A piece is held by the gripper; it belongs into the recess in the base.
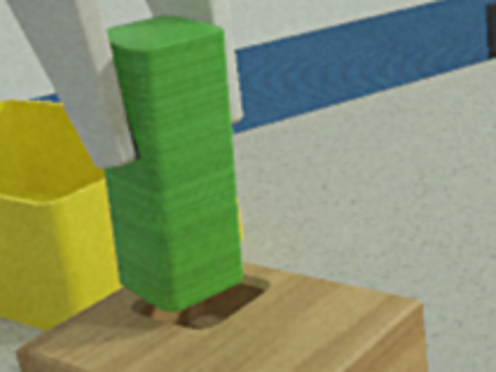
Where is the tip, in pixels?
(181, 280)

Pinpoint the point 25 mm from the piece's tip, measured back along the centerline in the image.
(172, 202)

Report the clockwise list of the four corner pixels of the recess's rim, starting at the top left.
(131, 308), (198, 267), (270, 284), (205, 328)

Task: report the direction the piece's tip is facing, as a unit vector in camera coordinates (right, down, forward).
[0.05, 0.92, 0.39]

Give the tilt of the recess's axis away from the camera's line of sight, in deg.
64°

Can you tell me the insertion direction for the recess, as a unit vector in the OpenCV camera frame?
[0.12, 0.93, 0.34]

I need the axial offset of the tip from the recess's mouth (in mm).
6.8 mm

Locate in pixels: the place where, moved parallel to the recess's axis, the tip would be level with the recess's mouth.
(185, 301)

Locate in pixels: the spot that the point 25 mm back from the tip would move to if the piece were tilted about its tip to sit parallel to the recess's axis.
(167, 201)

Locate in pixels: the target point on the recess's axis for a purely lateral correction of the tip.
(197, 275)

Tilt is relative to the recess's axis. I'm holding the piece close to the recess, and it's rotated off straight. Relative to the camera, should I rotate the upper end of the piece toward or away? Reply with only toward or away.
away

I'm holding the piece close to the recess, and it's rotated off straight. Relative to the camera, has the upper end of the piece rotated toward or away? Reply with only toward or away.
toward

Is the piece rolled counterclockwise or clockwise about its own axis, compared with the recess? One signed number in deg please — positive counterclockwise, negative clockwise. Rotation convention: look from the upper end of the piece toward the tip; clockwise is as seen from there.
-11

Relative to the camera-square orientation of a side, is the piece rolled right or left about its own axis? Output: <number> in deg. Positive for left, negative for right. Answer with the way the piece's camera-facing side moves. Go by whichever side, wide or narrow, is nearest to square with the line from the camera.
-33
